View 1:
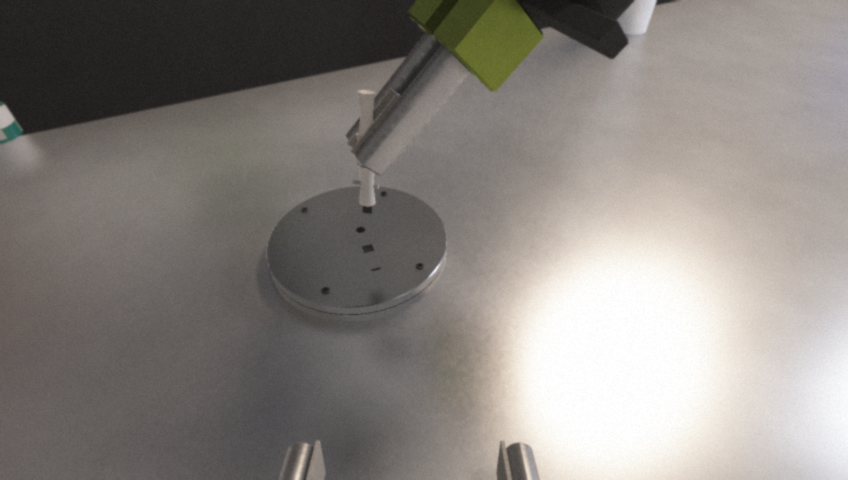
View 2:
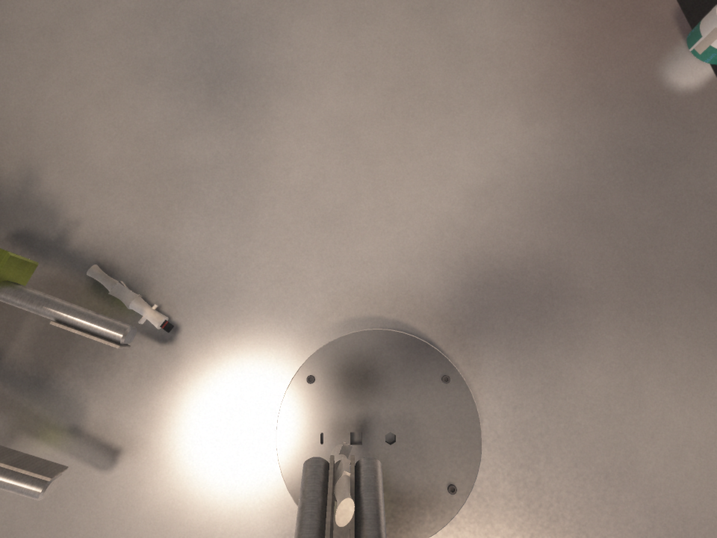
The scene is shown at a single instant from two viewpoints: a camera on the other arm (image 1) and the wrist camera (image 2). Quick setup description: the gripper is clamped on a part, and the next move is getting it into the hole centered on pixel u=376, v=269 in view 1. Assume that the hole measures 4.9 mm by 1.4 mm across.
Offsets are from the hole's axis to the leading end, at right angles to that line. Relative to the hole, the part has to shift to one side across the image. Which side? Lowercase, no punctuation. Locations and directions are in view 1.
right
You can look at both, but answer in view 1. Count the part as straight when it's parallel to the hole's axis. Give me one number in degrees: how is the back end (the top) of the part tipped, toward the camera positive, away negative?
-5°
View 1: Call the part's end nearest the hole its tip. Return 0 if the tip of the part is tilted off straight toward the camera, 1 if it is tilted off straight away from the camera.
0
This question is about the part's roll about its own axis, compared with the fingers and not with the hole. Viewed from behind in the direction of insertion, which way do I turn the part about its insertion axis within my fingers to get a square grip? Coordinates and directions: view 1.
Anticlockwise
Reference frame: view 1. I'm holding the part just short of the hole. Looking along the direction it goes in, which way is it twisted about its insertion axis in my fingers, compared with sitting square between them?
Clockwise
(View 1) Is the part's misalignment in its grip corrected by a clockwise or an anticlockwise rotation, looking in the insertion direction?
Anticlockwise
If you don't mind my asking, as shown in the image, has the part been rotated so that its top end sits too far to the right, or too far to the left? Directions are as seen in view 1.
Its top end sits 5° too far to the right.
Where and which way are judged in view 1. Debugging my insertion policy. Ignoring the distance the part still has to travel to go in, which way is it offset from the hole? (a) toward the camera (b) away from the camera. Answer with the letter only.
b
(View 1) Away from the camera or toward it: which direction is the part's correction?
Toward the camera.
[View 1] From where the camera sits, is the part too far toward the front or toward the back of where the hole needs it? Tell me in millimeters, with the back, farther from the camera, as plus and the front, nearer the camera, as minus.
+8.8 mm
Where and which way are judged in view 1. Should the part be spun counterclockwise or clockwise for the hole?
Counterclockwise
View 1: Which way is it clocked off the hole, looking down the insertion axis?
Clockwise
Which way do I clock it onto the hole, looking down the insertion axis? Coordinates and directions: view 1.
Counterclockwise
